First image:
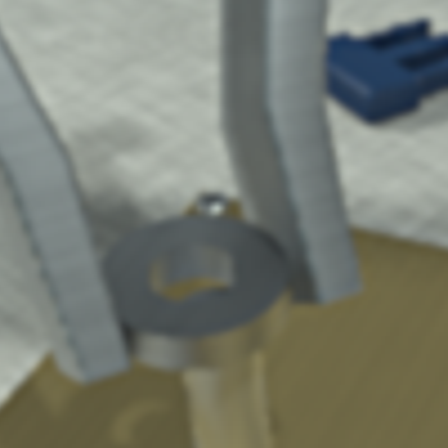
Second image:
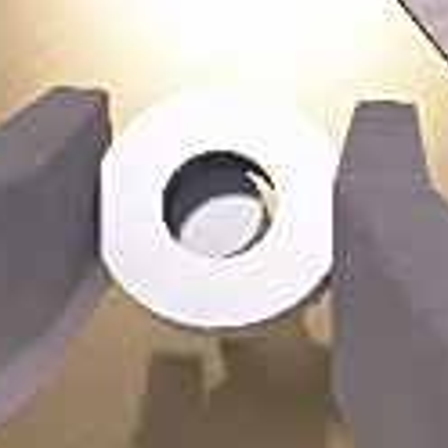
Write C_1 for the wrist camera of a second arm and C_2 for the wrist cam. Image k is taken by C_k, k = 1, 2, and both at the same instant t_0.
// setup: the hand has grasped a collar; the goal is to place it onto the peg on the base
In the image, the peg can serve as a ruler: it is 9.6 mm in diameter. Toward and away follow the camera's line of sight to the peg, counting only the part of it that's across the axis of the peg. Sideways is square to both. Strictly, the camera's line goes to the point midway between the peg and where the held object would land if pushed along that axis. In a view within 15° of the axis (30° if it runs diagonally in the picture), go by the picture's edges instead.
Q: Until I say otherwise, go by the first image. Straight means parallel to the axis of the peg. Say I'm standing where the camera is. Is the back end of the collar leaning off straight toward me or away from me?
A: Toward

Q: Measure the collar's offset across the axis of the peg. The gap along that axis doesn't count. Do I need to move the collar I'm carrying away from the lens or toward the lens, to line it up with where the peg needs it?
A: I need to move it toward the lens.

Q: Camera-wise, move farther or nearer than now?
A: Nearer

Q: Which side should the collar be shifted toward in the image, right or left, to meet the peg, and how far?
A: Right, 2.1 mm

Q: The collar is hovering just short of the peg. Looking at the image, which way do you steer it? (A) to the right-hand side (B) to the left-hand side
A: A

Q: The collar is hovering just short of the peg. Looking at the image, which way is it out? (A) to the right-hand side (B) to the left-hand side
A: B
